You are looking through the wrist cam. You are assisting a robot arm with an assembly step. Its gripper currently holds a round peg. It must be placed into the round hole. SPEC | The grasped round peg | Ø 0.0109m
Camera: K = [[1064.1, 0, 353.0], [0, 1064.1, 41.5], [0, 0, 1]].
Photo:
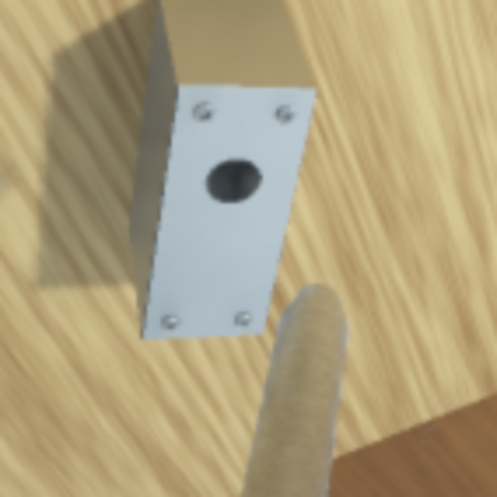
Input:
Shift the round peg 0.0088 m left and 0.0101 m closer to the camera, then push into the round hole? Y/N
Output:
No. That move goes the wrong way. Tilt the round peg's back end 18 degrees right and 8 degrees farther from the camera, pivoting on its tip. Move the round peg 0.0088 m left and 0.0101 m farther from the camera. Then guide it straight in.
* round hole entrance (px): [233, 181]
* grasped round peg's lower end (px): [318, 299]
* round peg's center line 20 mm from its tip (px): [301, 395]
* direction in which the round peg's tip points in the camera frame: [0.09, -0.47, 0.88]
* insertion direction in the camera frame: [-0.25, -0.53, 0.81]
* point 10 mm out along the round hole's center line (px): [241, 214]
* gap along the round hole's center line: 0.0453 m
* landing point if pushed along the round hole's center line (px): [266, 130]
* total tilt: 20 degrees
